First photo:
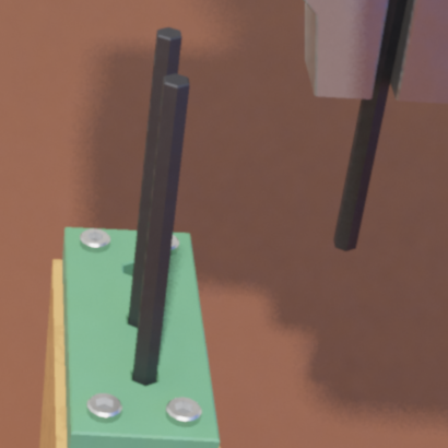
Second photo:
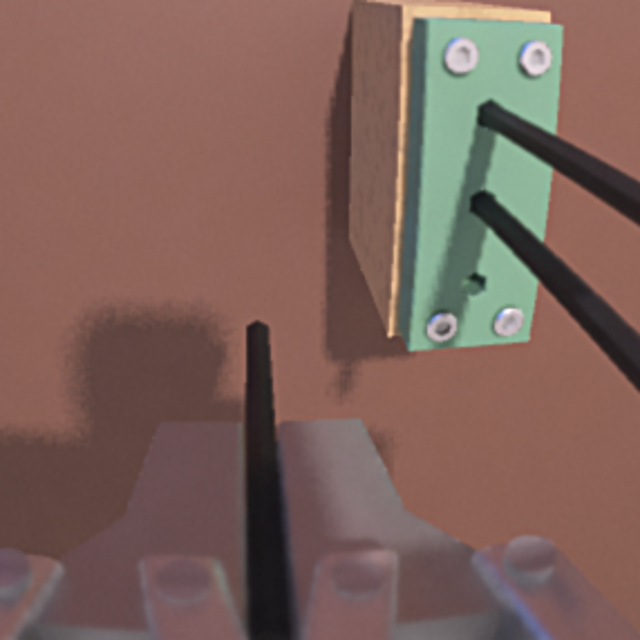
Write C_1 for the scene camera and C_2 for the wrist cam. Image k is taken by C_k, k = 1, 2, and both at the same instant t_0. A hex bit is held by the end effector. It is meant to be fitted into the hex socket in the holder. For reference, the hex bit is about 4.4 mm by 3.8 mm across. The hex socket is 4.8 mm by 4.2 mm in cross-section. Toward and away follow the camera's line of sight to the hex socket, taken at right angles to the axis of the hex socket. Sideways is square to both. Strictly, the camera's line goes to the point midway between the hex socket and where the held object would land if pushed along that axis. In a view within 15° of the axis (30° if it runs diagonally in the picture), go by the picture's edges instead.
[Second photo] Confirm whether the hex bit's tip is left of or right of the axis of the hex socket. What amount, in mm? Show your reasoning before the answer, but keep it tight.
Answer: Tip at (257, 331), hex socket at (474, 285)
Gap along the axis ≈ 4.4 mm
Pushed straight in, it lands at (256, 318)
Its miss has a component of 217.4 px left
Scale that way ≈ 5.78 px/mm
Offset = 217.4 / 5.78 = 37.6 mm
=> left, 37.6 mm

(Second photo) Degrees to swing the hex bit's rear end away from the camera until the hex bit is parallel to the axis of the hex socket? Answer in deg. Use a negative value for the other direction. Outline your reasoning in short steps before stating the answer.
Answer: If it were straight, the hex bit would be seen about 29° from end-on
It's seen about 27° from end-on
Its rear end leans 29 - 27 = 2° towards the camera, so its tip points away from the camera
=> 2
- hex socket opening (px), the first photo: (134, 268)
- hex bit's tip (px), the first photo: (344, 245)
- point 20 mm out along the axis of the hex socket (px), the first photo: (144, 177)
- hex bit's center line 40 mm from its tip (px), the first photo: (381, 61)
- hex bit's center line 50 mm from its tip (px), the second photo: (265, 546)
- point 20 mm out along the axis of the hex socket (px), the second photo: (514, 341)
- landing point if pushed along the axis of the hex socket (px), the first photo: (341, 264)

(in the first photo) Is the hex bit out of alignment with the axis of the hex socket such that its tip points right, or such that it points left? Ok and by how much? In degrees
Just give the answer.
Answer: left, 1 deg

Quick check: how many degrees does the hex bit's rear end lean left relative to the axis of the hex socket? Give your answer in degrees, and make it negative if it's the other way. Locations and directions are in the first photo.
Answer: -1
